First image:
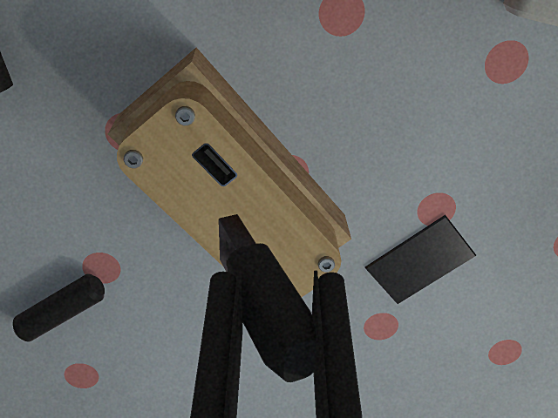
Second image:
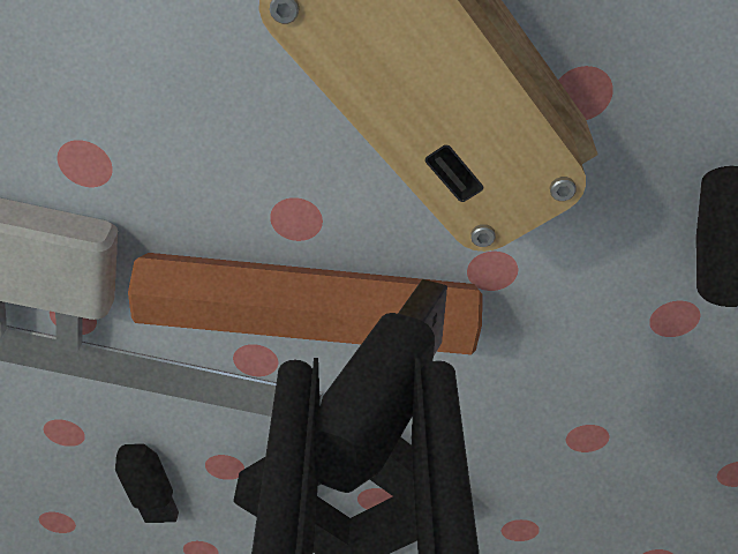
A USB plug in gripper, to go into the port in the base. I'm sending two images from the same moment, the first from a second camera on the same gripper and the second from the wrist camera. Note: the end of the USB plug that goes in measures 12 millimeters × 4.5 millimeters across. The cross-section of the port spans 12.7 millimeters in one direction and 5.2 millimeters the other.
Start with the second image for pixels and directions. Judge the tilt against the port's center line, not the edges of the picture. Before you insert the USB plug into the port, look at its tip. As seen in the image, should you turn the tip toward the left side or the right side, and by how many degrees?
The left side, 20.4 degrees

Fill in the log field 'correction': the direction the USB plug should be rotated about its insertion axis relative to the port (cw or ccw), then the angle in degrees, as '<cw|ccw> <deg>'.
ccw 39.4

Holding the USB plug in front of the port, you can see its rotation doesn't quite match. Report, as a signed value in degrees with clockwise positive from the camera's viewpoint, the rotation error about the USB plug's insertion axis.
+39.4 degrees

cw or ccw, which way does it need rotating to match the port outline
ccw

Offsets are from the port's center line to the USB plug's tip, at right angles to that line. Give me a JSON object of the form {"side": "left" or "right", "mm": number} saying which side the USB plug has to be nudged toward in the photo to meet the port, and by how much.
{"side": "right", "mm": 5}

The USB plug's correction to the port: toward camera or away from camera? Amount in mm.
Toward camera, 1 mm.

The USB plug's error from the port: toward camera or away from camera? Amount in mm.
Away from camera, 1 mm.

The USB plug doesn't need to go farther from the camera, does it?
No, it doesn't.

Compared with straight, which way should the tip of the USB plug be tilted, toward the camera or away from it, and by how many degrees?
Toward the camera, 9.0°
